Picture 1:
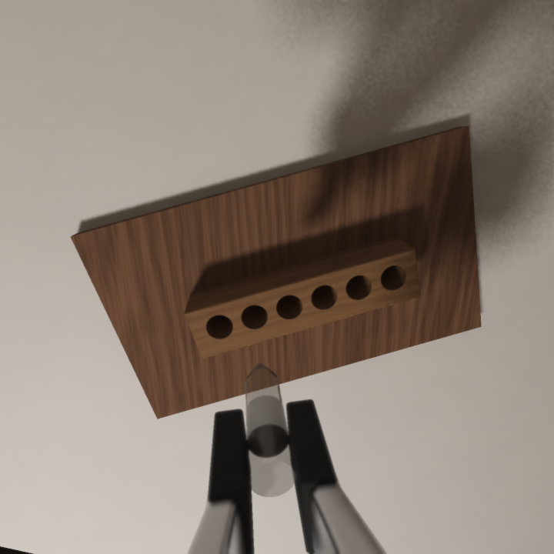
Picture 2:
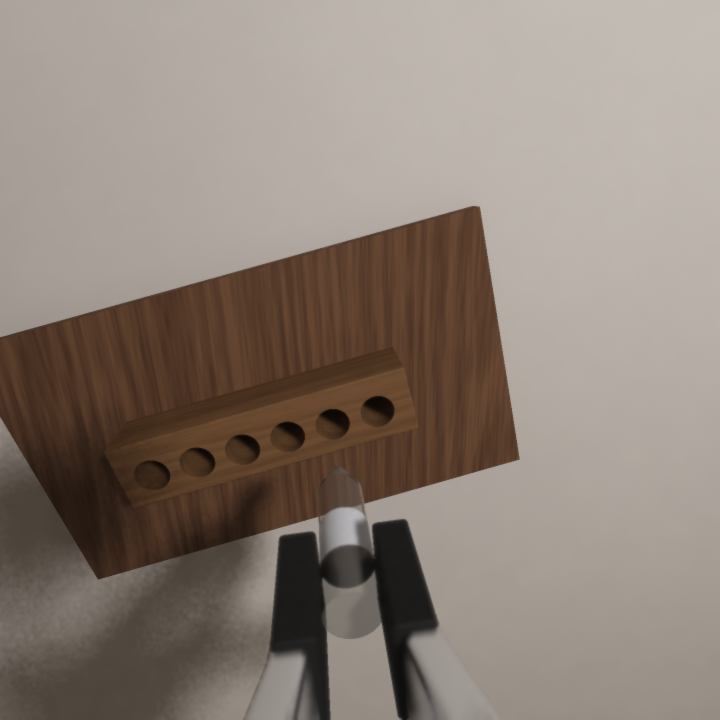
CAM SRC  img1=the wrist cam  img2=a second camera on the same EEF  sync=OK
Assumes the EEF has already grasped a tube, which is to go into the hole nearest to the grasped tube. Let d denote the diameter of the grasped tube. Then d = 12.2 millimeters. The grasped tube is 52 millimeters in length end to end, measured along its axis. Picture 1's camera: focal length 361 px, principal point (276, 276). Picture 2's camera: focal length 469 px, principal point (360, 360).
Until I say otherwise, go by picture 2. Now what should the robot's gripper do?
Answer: Move the tube 3.5 mm away from the camera. Then guide it straight in.
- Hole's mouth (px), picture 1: (254, 317)
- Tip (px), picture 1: (260, 366)
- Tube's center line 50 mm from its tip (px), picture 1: (271, 473)
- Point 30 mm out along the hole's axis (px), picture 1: (257, 349)
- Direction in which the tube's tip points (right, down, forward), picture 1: [-0.10, -0.33, 0.94]
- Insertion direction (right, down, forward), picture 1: [-0.10, -0.33, 0.94]
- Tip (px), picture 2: (337, 470)
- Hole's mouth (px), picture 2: (332, 424)
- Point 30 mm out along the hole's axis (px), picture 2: (337, 468)
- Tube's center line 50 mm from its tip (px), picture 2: (352, 608)
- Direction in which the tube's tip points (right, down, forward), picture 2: [-0.10, -0.33, 0.94]
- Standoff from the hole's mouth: 36.7 mm
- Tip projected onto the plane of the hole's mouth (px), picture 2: (331, 416)
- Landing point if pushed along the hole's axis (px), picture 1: (255, 323)
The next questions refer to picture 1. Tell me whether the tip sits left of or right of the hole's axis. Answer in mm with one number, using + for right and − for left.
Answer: 0.1
